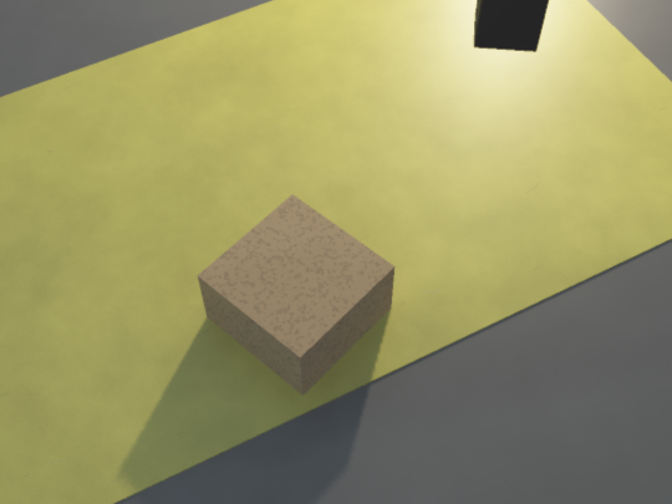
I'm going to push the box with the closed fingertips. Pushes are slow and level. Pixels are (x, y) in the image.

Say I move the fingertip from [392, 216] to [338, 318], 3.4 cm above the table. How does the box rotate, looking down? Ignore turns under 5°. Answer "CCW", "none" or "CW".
CW
